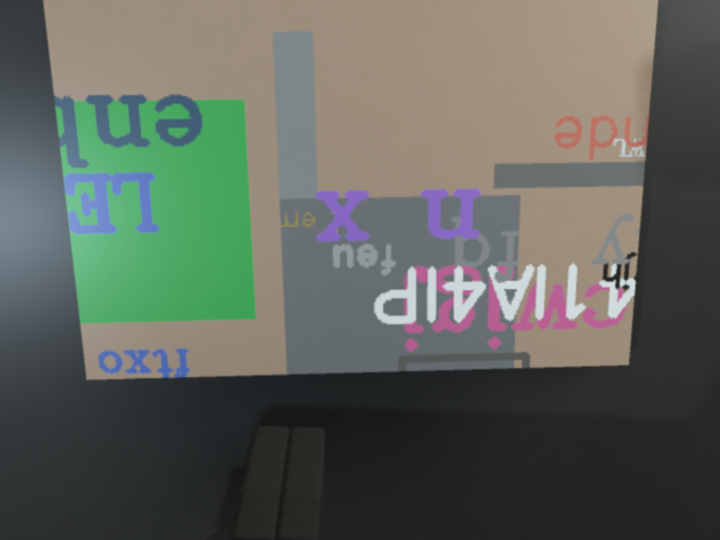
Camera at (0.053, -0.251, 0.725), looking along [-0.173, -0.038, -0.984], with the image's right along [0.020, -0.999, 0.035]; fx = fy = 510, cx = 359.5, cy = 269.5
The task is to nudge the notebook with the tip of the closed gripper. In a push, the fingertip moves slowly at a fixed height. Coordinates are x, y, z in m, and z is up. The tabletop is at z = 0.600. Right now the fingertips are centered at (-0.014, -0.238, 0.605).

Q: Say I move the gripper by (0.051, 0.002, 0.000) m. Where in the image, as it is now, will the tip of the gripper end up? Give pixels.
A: (281, 249)

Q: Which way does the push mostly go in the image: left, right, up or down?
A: up

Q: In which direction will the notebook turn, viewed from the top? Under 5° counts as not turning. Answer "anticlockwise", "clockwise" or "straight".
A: clockwise

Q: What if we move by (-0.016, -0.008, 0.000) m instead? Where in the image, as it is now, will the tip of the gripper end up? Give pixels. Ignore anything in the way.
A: (321, 505)

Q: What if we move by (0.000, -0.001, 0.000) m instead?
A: (295, 449)
